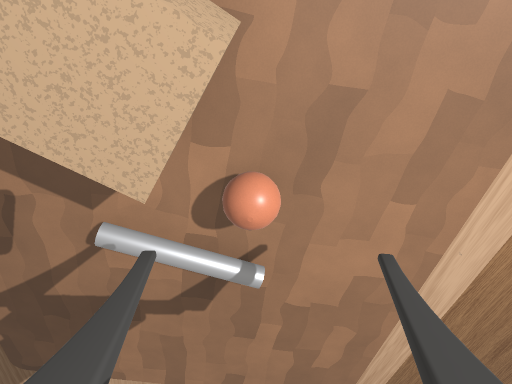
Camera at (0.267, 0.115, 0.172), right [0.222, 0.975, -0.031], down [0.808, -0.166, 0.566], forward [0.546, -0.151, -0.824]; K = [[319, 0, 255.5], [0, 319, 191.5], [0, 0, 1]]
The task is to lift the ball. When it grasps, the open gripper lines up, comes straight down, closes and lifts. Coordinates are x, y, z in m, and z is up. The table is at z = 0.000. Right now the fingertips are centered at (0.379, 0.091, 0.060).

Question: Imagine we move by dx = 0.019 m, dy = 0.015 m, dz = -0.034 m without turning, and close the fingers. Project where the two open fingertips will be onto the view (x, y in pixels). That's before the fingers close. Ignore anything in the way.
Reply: (207, 231) and (388, 233)

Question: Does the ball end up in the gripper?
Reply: No
